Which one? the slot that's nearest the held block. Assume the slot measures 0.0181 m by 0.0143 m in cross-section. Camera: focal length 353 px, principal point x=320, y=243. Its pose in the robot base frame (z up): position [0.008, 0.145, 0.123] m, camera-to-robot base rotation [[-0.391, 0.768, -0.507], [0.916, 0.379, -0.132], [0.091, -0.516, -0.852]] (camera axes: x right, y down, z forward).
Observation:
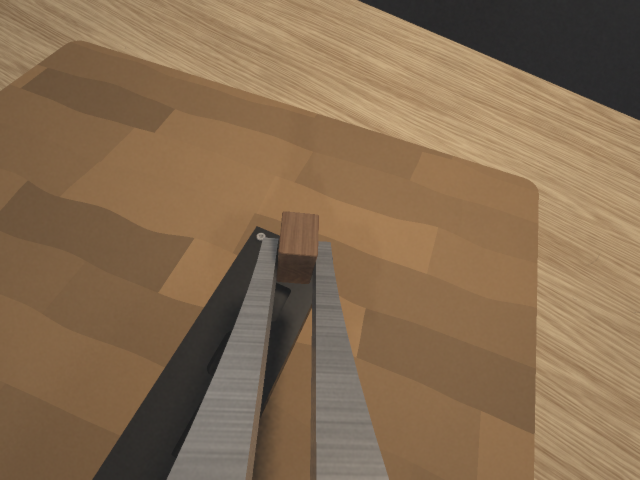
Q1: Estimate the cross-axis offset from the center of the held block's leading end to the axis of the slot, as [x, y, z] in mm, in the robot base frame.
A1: [4.7, -9.3, 0.0]
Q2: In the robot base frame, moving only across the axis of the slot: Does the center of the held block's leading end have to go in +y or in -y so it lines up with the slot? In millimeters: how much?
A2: 9.3 mm -y
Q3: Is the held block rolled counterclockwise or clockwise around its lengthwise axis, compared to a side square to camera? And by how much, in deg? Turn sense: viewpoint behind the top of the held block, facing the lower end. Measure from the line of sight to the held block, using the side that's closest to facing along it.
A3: 5 degrees counterclockwise
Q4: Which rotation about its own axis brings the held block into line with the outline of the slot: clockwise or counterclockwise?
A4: Clockwise
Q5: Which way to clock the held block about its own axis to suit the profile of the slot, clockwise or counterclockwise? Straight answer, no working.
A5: Clockwise
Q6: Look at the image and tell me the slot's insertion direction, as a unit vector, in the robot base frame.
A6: [0.00, 0.00, -1.00]
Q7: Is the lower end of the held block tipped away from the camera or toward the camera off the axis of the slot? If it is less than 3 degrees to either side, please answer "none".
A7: none
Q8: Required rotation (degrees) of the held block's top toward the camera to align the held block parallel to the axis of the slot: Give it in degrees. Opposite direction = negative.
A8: -2
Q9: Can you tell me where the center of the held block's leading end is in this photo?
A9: x=294, y=263
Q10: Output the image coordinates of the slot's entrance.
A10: x=270, y=299
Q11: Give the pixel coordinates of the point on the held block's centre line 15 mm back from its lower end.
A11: x=297, y=244
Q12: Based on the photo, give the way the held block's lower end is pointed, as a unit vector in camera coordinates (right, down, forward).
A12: [-0.14, 0.49, 0.86]
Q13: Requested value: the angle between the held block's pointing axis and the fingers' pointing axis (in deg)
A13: 68
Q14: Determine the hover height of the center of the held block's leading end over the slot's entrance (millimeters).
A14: 35.7
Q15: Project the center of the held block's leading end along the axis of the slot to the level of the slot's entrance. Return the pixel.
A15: x=292, y=299
